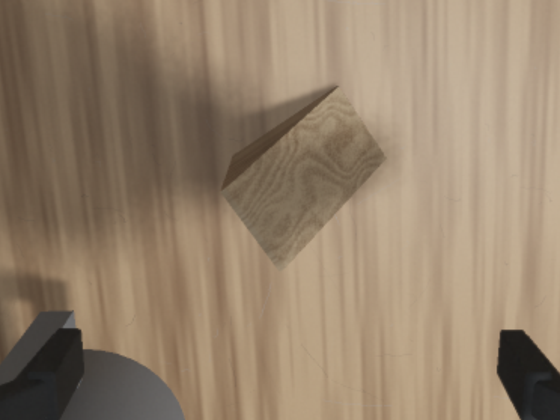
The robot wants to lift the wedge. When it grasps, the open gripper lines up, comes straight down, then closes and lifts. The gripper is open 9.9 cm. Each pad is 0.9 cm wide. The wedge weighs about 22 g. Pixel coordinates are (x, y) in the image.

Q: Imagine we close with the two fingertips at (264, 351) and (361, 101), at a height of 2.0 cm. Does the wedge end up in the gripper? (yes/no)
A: no
